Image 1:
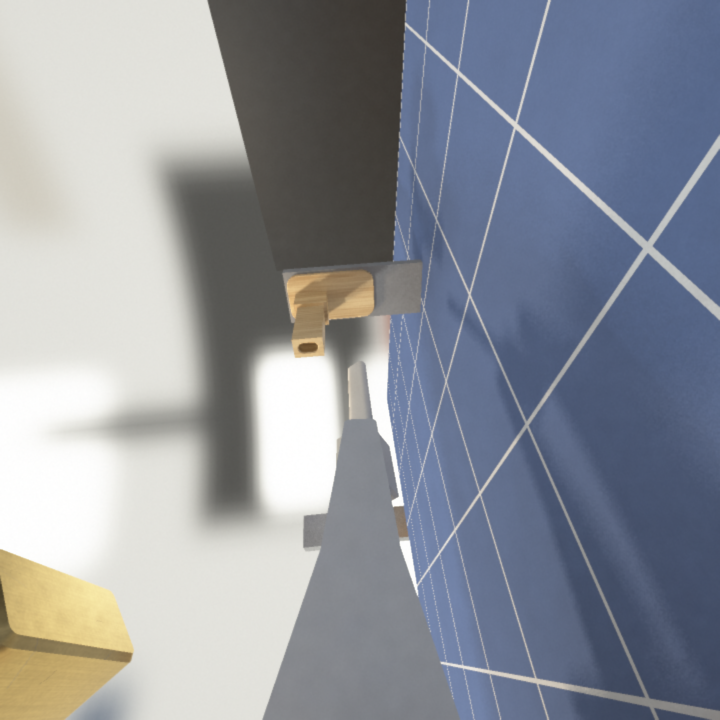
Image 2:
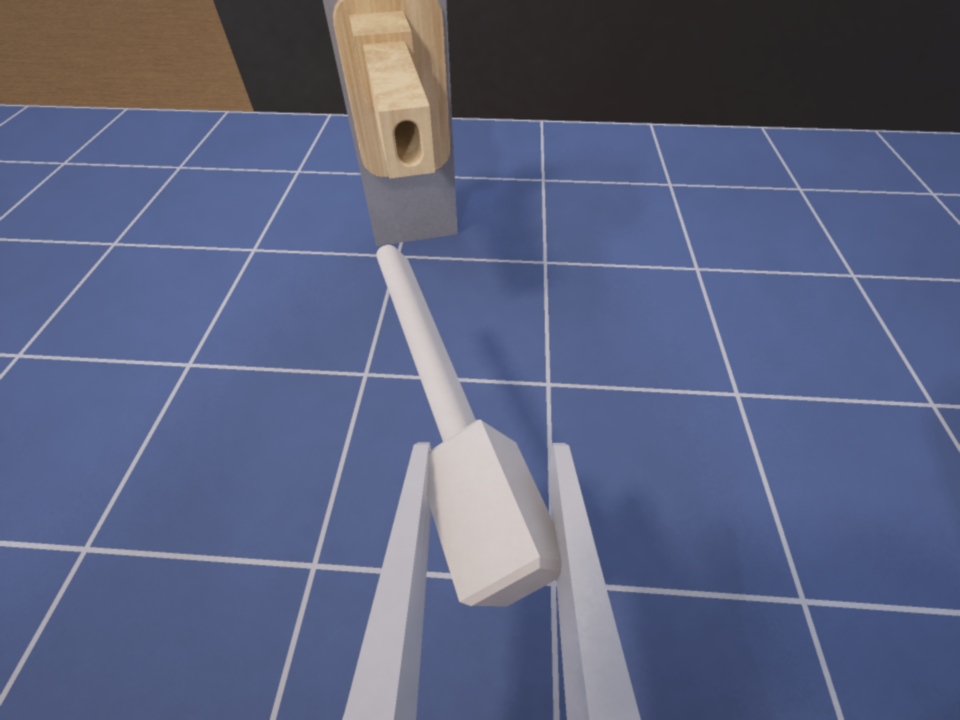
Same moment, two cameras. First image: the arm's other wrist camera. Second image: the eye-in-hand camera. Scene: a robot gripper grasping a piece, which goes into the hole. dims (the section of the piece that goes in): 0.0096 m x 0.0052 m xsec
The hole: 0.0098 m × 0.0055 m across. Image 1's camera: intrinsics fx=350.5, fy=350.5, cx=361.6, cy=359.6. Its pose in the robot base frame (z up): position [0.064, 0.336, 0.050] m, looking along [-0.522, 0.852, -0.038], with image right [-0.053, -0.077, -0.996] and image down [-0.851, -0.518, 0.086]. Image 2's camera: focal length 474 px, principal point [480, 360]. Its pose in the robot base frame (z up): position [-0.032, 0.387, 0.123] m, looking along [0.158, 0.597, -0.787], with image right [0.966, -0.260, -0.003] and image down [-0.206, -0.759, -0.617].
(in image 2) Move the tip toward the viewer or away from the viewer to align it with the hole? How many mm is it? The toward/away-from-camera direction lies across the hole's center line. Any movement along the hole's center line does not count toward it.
toward, 22.6 mm

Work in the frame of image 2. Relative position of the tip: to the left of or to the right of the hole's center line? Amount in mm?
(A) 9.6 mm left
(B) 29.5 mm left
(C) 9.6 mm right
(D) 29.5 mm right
A

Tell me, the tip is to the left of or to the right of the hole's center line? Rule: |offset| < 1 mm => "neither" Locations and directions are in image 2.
left

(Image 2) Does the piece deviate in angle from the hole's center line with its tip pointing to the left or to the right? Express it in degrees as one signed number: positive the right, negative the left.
-7

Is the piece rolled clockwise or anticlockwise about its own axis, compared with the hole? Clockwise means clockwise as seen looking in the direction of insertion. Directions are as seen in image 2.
anticlockwise

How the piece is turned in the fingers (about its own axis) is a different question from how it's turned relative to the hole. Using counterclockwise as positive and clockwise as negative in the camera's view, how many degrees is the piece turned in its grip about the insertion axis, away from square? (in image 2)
+30°

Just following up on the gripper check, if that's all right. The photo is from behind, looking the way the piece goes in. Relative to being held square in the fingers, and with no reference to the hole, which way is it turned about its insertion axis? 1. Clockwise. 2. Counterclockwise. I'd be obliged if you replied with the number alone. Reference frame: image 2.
2

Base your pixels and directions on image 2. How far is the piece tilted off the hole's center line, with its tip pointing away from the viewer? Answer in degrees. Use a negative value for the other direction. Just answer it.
1

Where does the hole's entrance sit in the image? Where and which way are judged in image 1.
[308, 347]

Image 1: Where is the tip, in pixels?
[356, 368]

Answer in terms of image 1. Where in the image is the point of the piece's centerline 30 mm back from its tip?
[359, 401]

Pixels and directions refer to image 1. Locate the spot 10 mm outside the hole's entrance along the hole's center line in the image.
[307, 358]

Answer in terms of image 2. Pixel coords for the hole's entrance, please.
[408, 144]

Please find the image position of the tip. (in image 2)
[393, 259]

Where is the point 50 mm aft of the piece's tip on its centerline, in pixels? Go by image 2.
[457, 423]

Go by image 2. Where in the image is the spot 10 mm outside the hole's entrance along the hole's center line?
[415, 167]

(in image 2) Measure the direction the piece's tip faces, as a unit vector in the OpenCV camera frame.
[-0.34, -0.73, 0.59]

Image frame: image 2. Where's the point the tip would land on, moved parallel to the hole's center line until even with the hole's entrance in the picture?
[388, 235]

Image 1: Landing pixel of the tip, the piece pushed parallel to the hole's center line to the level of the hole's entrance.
[355, 357]
